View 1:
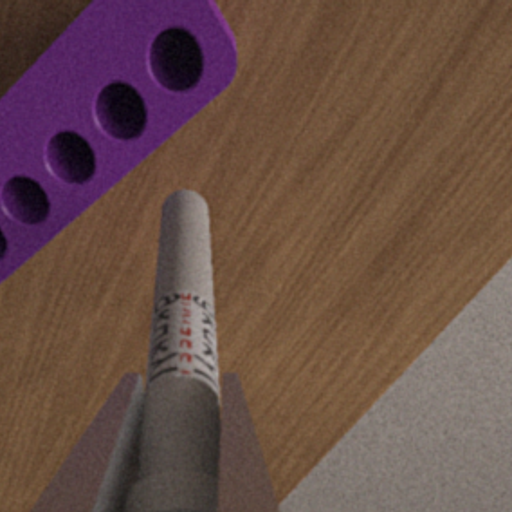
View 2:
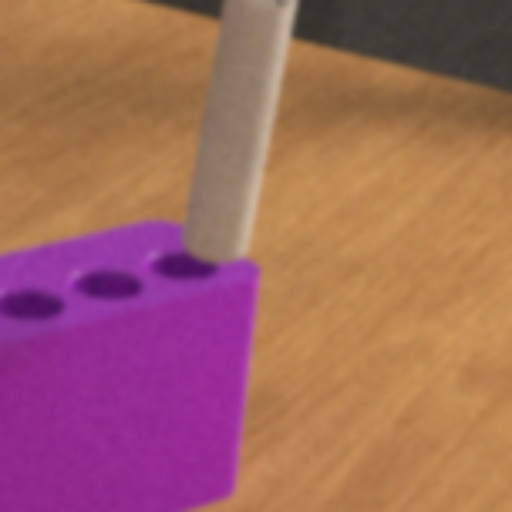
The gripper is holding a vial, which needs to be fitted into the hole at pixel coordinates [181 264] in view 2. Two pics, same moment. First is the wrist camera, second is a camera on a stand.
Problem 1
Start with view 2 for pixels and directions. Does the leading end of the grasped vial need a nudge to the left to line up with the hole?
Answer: yes

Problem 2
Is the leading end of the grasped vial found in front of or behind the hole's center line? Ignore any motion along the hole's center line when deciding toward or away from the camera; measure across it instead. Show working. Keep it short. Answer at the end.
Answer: Tip at [213, 248], hole at [181, 264]
Gap along the axis ≈ 18.2 mm
Pushed straight in, it lands at [204, 332]
Its miss has a component of 65.0 px toward the viewer
Scale that way ≈ 1.99 px/mm
Offset = 65.0 / 1.99 = 32.7 mm
Answer: in front

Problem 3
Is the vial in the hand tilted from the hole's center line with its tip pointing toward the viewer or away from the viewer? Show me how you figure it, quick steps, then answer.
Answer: Tip at [213, 248]
30 mm back along its center line: [239, 109]
If it were straight, that would be at [229, 103]
The difference has a component of 4.7 px toward the viewer
At about 1.79 px/mm, that's 4.7 / 1.79 = 2.6 mm
Its back end leans asin(2.6 / 30) = 5° that way, so its tip points away from the viewer
Answer: away

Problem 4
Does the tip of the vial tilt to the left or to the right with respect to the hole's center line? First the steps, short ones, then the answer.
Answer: Tip at [213, 248]
30 mm back along its center line: [239, 109]
If it were straight, that would be at [229, 103]
The difference has a component of 10.7 px to the right
At about 5.32 px/mm, that's 10.7 / 5.32 = 2.0 mm
Its back end leans asin(2.0 / 30) = 4° that way, so its tip points to the left
Answer: left
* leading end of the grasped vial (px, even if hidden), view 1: [185, 212]
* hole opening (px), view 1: [175, 61]
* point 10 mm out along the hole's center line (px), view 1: [172, 64]
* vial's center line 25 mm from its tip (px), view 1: [184, 253]
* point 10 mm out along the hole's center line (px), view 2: [185, 220]
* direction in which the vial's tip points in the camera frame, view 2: [-0.18, 0.85, 0.49]
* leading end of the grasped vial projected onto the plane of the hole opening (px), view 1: [189, 193]

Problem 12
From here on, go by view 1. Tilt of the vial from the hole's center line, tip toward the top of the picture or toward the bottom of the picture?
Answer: up

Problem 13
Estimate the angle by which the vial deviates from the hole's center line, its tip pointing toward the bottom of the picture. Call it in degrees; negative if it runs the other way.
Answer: -5

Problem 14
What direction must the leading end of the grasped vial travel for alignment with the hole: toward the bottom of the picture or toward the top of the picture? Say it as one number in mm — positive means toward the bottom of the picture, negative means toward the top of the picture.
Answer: -33.2

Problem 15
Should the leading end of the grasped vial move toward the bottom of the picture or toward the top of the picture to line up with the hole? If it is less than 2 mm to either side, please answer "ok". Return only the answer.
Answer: up
